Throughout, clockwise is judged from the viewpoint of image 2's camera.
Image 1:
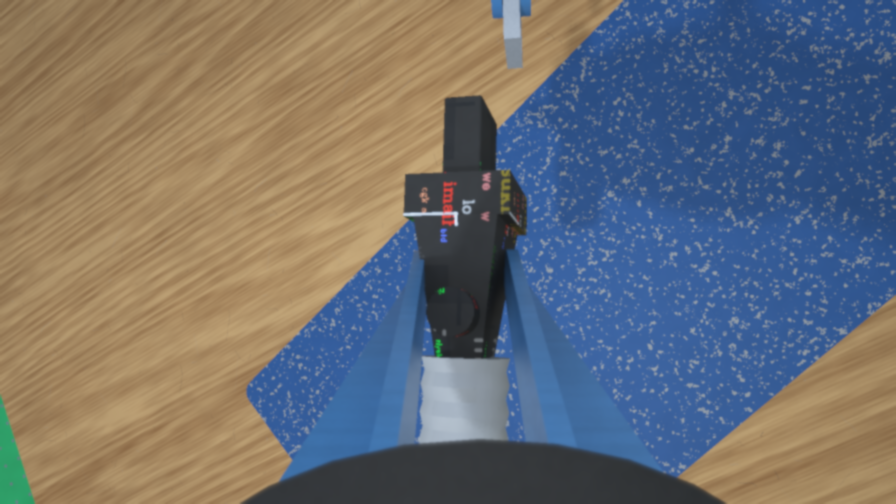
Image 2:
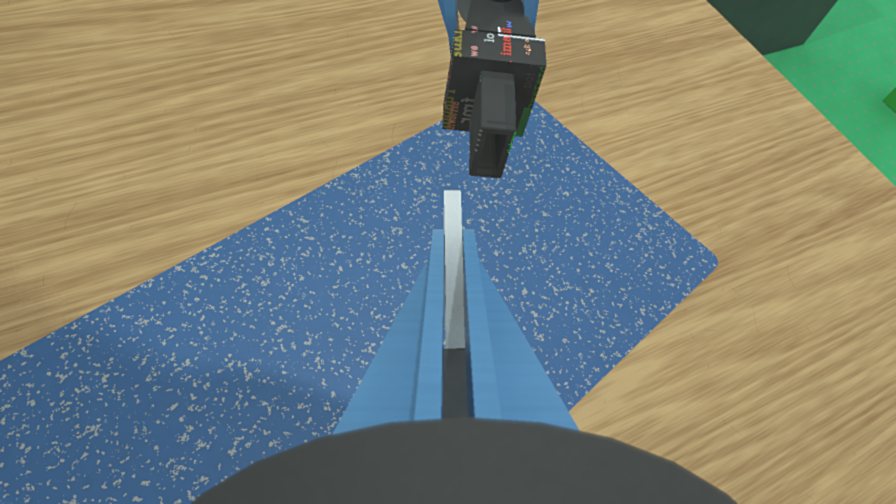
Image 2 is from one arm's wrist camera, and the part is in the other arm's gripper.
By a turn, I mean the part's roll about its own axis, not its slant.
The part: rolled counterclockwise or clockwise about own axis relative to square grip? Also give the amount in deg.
clockwise, 13.4°
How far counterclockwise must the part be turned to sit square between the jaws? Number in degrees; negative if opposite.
13.4
